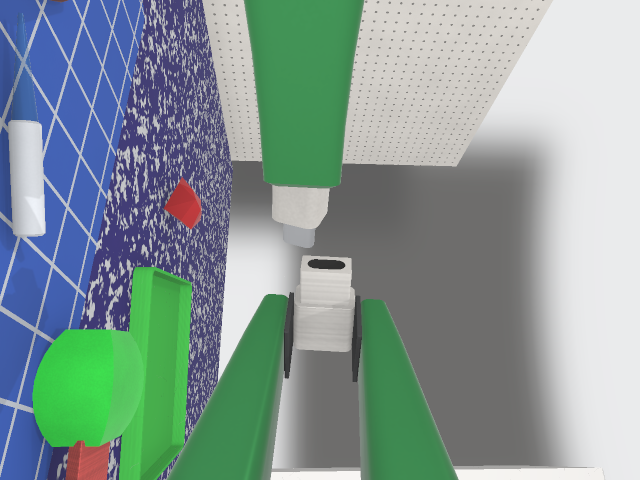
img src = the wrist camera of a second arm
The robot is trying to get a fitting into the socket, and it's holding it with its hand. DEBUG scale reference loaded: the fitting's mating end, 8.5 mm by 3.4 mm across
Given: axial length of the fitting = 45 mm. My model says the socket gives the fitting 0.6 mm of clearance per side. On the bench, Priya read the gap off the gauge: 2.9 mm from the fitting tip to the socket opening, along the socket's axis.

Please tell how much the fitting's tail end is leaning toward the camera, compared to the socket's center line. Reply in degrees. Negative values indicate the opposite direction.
6
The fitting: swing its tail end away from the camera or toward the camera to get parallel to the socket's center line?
Away
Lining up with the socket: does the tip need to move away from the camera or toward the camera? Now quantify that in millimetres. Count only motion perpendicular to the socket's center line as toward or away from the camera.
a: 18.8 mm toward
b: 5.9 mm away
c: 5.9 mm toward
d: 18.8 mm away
c
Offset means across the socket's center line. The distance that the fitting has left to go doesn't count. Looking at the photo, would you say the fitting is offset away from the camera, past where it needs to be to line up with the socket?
Yes
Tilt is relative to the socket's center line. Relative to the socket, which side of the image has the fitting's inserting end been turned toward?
Left
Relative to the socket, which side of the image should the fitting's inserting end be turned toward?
Right
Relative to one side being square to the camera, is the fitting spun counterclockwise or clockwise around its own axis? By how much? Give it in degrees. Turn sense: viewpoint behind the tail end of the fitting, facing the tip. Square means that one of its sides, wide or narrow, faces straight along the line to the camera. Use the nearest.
19° clockwise
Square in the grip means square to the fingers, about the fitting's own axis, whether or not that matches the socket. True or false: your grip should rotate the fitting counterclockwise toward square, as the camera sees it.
True
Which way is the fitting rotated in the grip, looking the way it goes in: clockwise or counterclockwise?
clockwise
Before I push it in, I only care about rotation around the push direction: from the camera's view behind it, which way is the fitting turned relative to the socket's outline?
Clockwise
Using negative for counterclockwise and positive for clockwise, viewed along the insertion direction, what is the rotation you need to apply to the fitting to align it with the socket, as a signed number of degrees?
-16°
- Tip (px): (298, 242)
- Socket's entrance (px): (326, 264)
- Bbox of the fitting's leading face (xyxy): [283, 236, 313, 248]
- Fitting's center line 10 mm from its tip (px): (300, 209)
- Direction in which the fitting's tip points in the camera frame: [-0.07, 0.82, 0.57]
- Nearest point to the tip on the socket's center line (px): (327, 254)
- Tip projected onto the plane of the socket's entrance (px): (298, 251)
